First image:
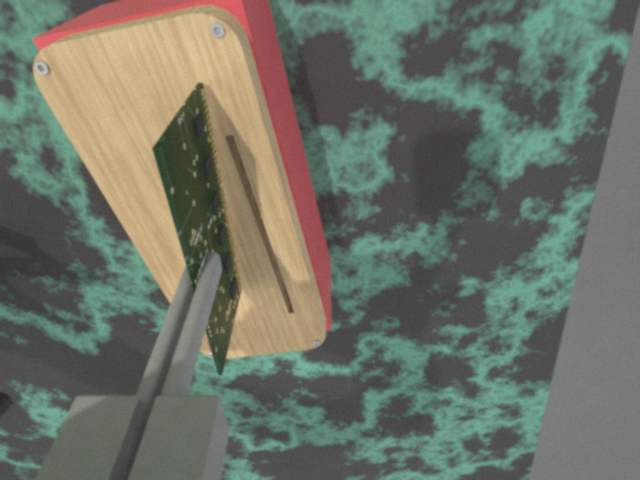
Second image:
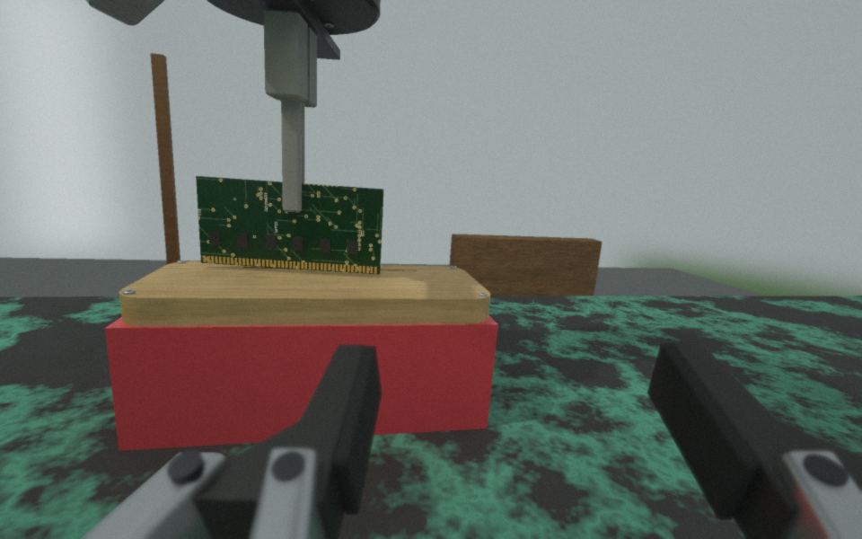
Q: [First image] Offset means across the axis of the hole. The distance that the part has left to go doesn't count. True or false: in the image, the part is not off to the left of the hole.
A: False
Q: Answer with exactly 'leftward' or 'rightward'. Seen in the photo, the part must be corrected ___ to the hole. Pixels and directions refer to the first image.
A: rightward
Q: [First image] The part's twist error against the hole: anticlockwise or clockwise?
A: The twist error is clockwise.
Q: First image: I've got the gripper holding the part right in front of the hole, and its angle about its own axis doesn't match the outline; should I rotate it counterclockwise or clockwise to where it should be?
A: Rotate it 10° counterclockwise.
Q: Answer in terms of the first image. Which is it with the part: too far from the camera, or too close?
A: Too close to the camera, 13.7 mm.
